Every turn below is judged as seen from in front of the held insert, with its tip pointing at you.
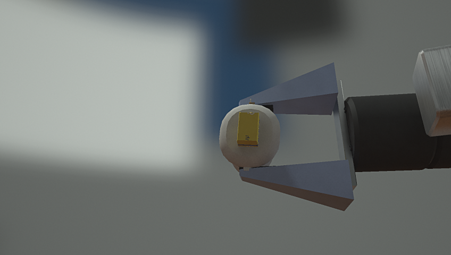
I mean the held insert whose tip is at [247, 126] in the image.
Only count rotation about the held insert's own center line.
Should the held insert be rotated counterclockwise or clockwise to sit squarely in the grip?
Counterclockwise
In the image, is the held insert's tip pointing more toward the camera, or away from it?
Toward
